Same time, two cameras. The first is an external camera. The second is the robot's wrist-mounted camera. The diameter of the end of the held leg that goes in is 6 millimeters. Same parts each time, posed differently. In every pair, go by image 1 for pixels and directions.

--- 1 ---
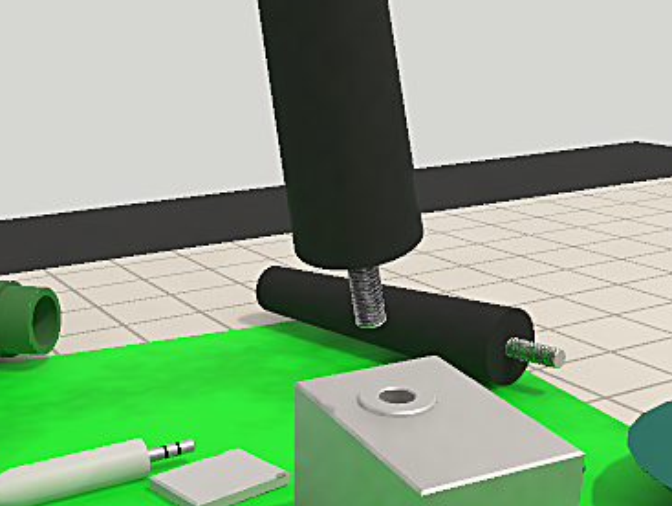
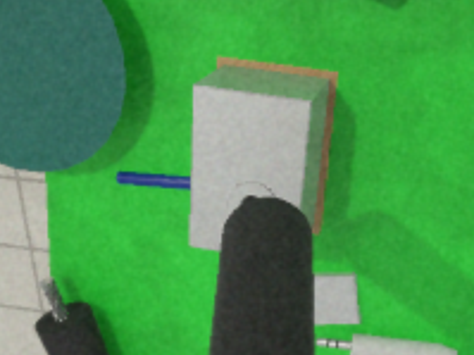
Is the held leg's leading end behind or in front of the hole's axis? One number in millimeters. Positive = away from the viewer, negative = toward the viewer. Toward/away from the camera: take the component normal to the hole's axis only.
-9
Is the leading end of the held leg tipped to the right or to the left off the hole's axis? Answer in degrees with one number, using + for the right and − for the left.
8.5
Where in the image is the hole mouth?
(396, 395)
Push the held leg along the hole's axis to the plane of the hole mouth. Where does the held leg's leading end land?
(368, 414)
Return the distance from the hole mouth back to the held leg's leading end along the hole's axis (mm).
20 mm

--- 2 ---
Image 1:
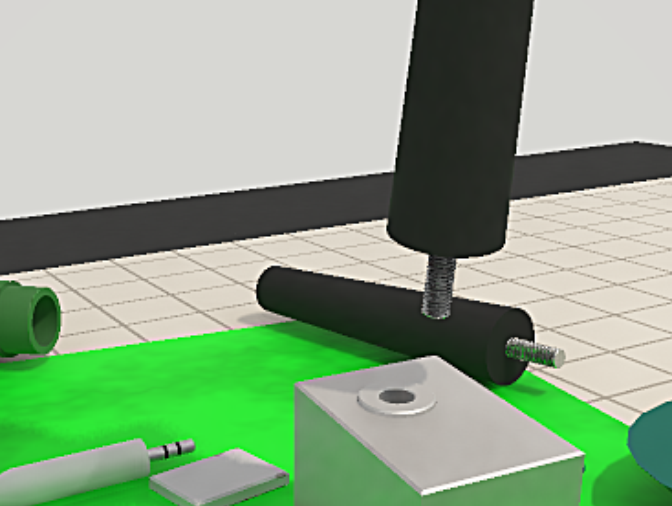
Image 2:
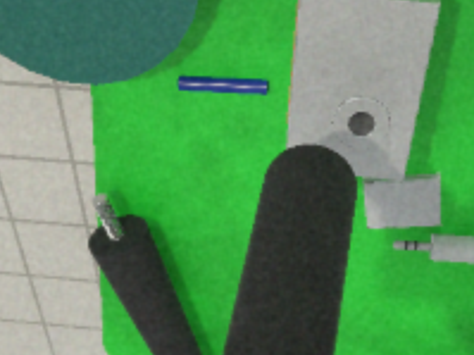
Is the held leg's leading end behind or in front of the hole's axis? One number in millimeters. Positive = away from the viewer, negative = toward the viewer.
10
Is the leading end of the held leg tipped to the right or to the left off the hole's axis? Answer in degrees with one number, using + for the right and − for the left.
-4.1
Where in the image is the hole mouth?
(396, 395)
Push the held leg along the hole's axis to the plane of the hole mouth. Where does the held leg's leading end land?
(432, 377)
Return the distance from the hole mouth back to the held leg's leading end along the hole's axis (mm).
15 mm

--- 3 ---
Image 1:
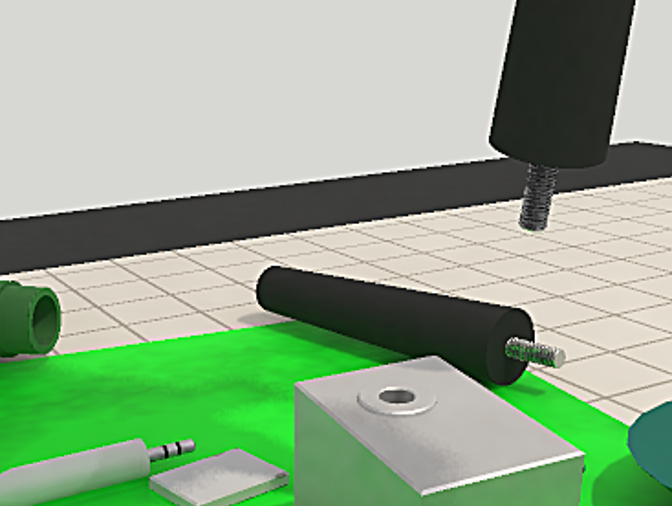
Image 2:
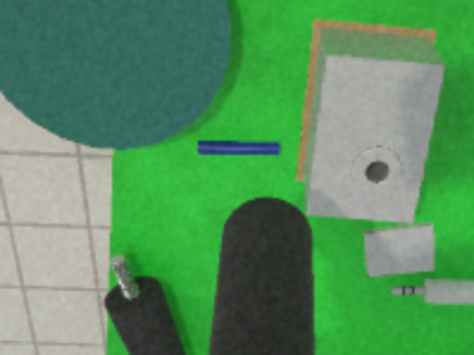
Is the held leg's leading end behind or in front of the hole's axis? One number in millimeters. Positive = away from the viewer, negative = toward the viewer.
22
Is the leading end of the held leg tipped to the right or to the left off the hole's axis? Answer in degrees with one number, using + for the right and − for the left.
-5.5
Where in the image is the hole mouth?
(396, 395)
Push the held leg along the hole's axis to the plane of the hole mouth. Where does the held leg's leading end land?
(521, 361)
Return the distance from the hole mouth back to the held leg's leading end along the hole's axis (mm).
30 mm

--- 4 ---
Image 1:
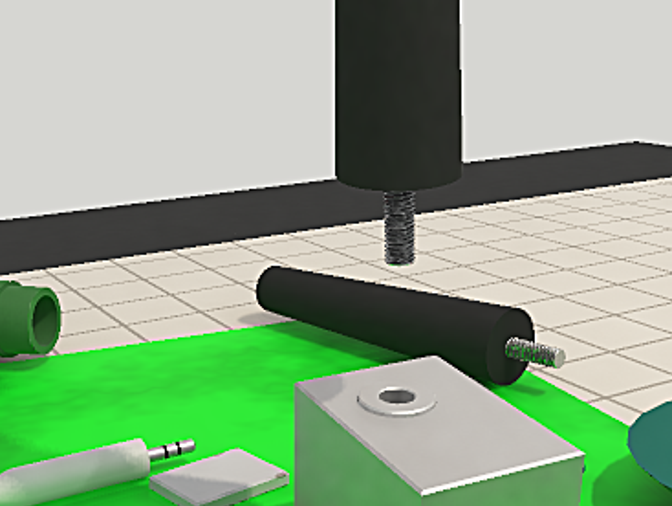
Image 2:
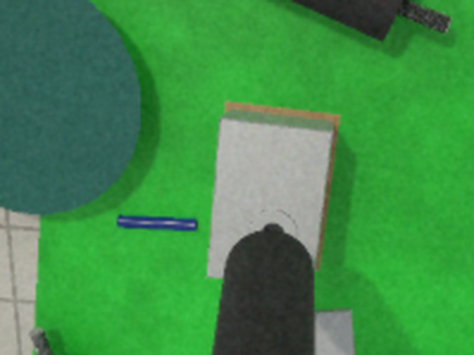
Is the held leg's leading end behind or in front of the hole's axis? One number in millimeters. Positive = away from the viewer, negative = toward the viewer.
-1
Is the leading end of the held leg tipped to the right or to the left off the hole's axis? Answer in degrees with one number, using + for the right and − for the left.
2.4
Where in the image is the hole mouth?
(396, 395)
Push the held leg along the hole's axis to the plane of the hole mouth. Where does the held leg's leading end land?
(395, 398)
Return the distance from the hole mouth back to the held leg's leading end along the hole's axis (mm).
29 mm
